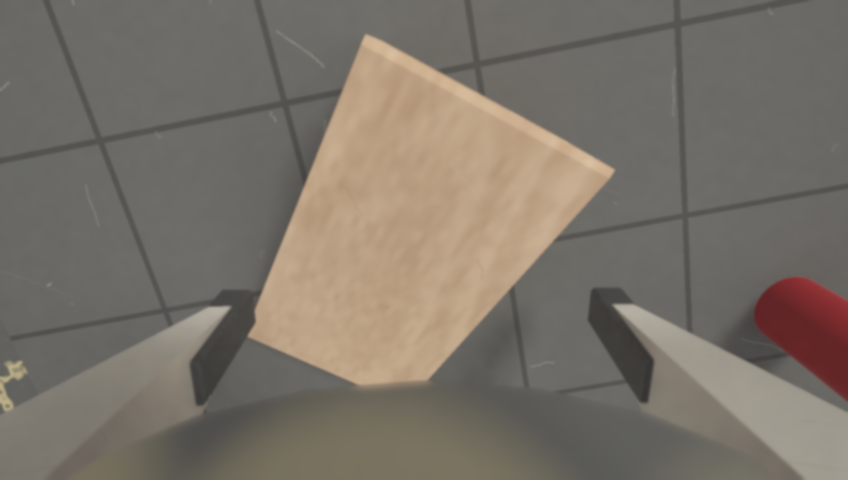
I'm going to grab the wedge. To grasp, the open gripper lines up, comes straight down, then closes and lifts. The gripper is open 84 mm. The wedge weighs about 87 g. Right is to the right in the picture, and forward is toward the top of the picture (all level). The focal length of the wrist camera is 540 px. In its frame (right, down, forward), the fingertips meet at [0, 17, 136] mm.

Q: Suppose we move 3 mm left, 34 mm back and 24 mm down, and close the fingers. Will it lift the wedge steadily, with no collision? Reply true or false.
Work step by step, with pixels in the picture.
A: Open fingertips: [279, 371] and [547, 369]
Their height above the table: 11 mm
Way in: clear.
The fingers overlap it by 3 mm from their tips.
They meet a corner or a slope.
That's too steep for friction to hold.
Answer: false

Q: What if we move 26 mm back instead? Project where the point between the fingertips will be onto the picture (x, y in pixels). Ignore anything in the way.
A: [422, 393]

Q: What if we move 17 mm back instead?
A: [422, 363]
